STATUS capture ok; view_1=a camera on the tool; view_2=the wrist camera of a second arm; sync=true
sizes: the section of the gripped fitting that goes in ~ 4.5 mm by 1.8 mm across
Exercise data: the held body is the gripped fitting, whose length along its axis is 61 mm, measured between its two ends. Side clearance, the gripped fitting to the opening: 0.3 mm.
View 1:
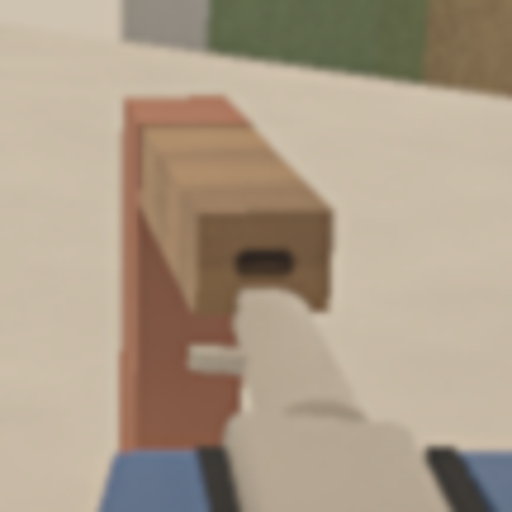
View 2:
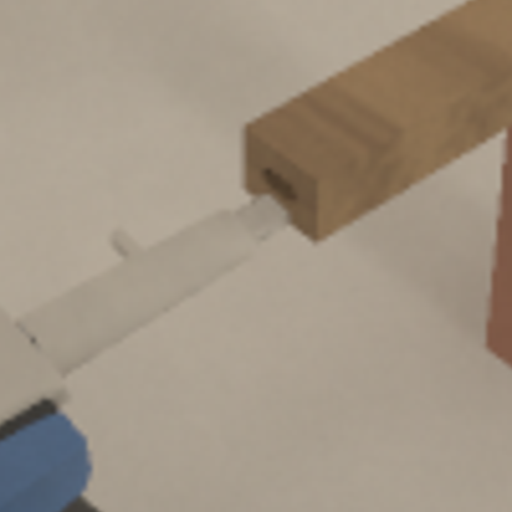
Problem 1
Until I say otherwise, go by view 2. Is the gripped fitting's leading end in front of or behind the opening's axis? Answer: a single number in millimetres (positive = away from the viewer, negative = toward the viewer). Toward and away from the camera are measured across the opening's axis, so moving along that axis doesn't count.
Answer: 2.2
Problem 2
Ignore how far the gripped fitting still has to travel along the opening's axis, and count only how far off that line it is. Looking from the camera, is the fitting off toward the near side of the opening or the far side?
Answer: Far side
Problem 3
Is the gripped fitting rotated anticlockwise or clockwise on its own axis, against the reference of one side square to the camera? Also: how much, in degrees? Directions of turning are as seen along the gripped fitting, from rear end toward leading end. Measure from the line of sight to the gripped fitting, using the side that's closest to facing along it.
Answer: Can't tell exactly from this view: probably between 8° clockwise and 46° anticlockwise. I'd look again from closer, or from another side.
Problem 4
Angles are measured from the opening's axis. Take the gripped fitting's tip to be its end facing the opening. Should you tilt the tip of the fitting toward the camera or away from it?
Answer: away
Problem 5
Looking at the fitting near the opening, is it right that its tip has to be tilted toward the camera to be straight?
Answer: No
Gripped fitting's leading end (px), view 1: (264,300)
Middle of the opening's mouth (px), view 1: (264,263)
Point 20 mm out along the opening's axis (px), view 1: (313,332)
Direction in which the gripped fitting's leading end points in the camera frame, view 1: [-0.01, -0.41, 0.91]
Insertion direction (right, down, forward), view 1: [-0.06, -0.35, 0.93]
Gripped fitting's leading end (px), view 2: (278,208)
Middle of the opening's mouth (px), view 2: (279,185)
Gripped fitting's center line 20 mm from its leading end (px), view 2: (119,301)
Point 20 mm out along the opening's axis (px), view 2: (124,275)
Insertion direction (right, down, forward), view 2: [0.77, -0.45, 0.45]
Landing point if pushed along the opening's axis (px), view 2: (280,207)
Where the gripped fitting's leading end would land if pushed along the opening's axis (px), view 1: (264,299)
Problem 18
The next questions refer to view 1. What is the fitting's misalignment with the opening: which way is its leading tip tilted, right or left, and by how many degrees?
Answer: Right, 3 degrees
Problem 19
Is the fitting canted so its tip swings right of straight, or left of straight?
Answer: Right
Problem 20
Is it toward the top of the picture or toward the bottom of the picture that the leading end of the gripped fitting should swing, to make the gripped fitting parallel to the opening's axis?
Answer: Down
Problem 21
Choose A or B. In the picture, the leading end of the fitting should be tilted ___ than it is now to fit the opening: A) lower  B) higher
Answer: A
